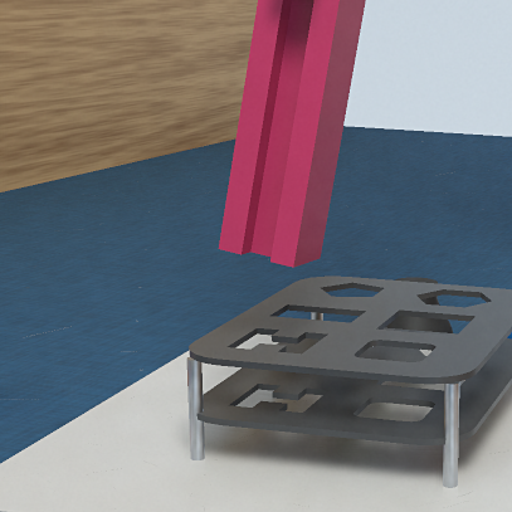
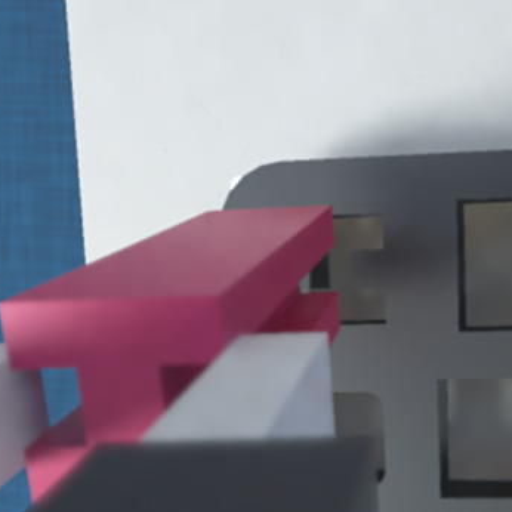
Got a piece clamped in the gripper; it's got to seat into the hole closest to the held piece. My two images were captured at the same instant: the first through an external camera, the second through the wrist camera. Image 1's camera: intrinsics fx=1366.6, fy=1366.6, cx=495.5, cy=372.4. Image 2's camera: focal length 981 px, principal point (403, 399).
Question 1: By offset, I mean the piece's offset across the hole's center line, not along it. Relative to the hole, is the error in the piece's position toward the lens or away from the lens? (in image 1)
Toward the lens
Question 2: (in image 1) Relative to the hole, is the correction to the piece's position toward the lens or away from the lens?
Away from the lens
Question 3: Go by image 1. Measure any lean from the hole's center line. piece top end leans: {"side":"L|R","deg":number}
{"side":"R","deg":10}
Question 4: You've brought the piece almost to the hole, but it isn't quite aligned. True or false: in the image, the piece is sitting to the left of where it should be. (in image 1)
True
